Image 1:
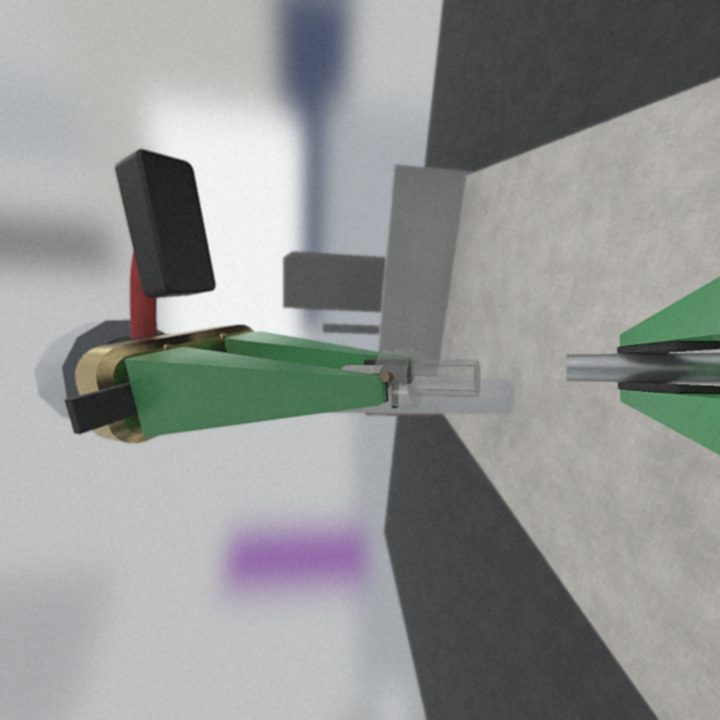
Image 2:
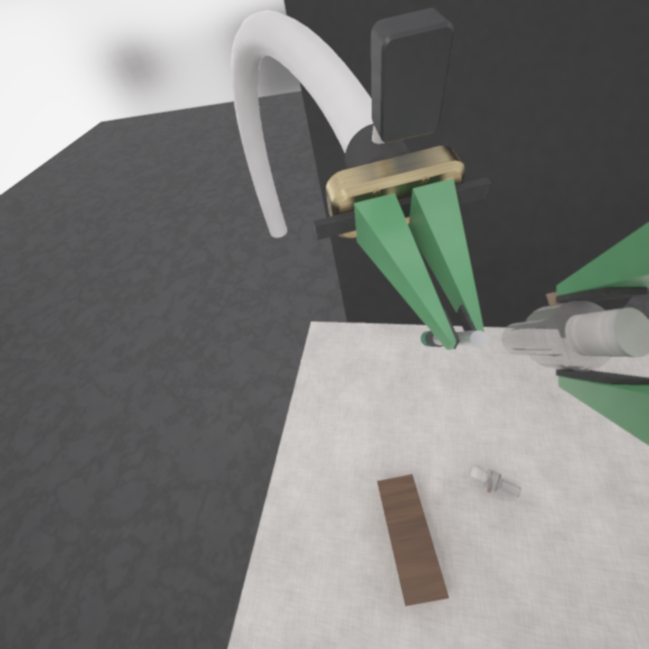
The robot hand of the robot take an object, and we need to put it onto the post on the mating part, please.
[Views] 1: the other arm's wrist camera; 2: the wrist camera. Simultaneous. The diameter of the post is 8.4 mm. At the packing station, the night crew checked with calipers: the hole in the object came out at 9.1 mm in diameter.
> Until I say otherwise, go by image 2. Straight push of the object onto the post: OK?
Not yet. Tilt the object's tail end 2 degrees down in the image, pivoting on its leading end. Move the object 3.8 mm closer to the camera. Then slide it straight on.
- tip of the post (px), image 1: (566, 367)
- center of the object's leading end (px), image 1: (478, 378)
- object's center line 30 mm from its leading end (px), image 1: (397, 377)
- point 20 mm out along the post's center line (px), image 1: (498, 367)
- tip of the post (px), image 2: (478, 339)
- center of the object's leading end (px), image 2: (517, 339)
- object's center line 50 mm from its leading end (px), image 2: (626, 332)
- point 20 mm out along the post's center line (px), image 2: (499, 339)
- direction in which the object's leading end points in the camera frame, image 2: [0.02, 0.08, 1.00]
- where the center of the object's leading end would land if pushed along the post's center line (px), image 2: (486, 339)
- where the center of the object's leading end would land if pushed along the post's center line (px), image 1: (566, 379)
